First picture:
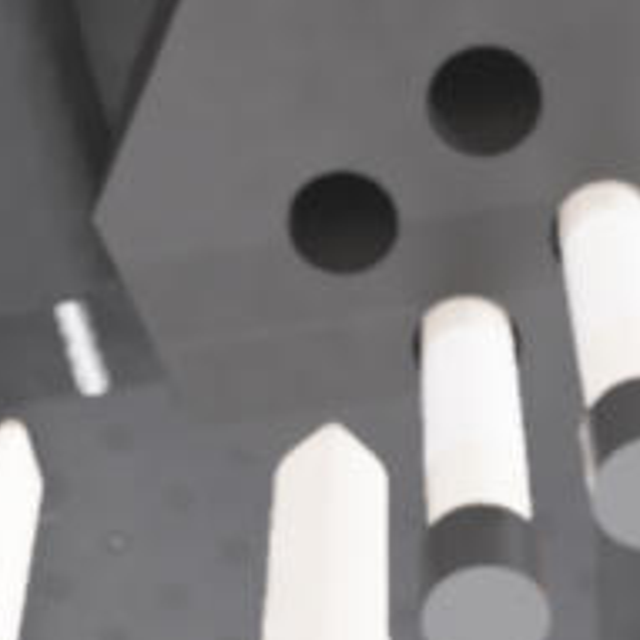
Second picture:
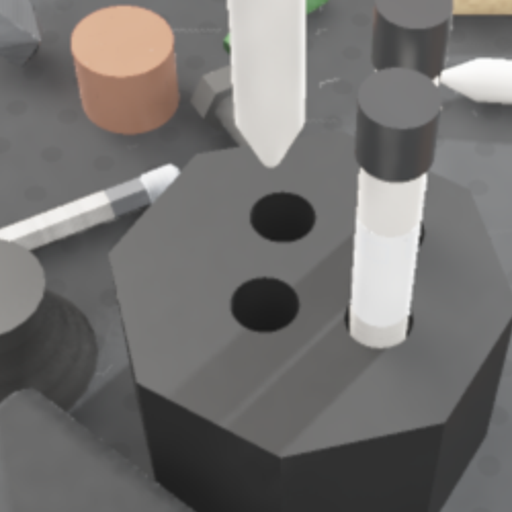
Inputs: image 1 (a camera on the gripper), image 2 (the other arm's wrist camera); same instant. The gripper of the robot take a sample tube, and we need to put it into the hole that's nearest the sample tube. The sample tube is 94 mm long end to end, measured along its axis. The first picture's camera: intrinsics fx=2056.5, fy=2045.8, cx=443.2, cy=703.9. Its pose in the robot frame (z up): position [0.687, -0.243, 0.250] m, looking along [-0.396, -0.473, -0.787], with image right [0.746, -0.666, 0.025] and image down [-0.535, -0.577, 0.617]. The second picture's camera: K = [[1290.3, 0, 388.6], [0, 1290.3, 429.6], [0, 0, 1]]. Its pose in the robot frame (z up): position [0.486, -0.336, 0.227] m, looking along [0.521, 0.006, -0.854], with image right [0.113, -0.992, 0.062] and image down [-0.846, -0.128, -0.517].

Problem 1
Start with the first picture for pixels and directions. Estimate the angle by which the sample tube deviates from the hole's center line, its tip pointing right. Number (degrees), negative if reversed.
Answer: 0
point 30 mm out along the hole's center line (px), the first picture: [338, 358]
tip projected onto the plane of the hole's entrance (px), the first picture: [338, 251]
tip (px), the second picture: [270, 160]
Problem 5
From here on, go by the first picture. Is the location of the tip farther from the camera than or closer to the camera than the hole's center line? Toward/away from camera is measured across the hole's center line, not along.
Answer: farther
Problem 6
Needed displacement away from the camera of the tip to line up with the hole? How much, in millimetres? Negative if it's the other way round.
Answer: -3.3
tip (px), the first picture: [332, 436]
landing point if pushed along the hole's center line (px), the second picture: [274, 317]
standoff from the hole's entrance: 39.2 mm
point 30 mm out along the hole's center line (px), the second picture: [261, 188]
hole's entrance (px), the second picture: [265, 304]
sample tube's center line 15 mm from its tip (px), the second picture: [268, 85]
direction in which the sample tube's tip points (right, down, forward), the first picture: [-0.02, -0.62, 0.79]
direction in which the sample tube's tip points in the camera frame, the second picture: [-0.06, 0.52, 0.85]
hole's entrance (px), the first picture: [343, 223]
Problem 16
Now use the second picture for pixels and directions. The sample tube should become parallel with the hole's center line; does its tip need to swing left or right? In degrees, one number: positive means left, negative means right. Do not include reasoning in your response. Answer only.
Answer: 0
